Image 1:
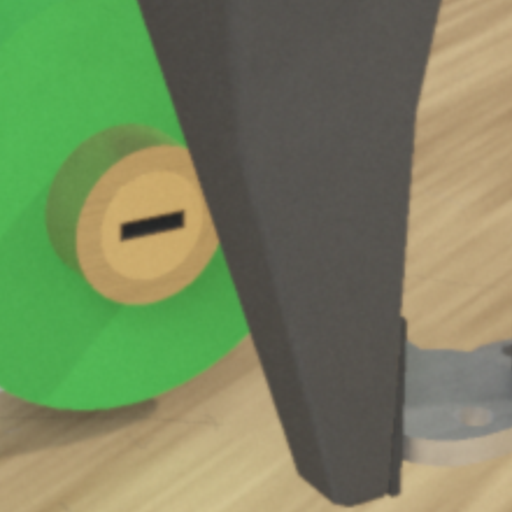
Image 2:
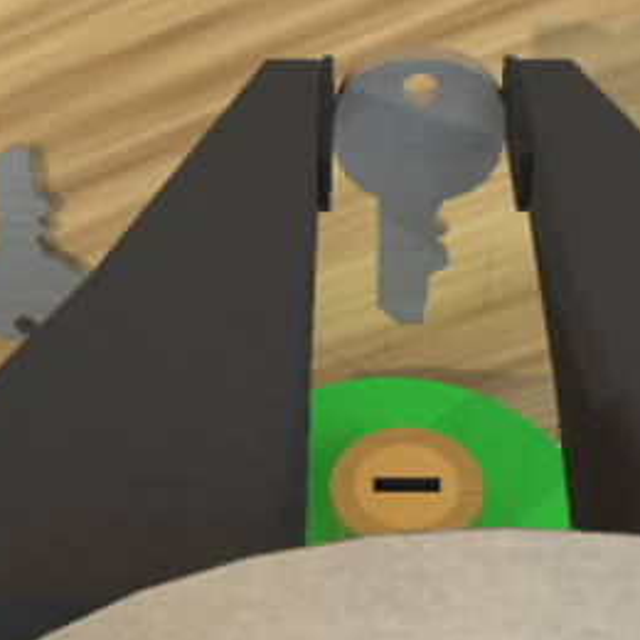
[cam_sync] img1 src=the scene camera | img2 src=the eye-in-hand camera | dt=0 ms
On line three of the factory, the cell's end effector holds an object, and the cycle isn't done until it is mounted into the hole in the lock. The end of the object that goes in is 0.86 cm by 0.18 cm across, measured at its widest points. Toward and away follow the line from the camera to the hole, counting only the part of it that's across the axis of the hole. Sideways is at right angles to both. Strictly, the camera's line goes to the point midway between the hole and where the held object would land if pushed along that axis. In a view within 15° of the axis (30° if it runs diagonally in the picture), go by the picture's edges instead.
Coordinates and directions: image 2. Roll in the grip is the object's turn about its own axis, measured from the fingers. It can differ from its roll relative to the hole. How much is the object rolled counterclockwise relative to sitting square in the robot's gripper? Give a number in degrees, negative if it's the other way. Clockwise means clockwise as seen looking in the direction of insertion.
0
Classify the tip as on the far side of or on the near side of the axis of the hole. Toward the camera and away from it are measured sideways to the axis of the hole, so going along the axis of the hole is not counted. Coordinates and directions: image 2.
near side
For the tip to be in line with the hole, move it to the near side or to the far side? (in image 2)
far side
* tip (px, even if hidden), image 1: (294, 298)
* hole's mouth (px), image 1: (152, 225)
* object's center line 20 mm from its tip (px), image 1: (394, 370)
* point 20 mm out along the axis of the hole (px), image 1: (231, 283)
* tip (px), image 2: (411, 320)
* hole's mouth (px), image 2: (406, 484)
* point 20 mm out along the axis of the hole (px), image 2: (409, 380)
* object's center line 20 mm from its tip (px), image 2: (416, 188)
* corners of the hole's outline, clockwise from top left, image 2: (372, 477), (440, 477), (440, 492), (373, 492)
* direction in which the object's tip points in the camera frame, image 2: [-0.01, 0.84, 0.54]
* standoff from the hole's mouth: 34.0 mm
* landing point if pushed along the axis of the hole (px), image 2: (406, 506)
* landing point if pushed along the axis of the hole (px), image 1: (153, 198)
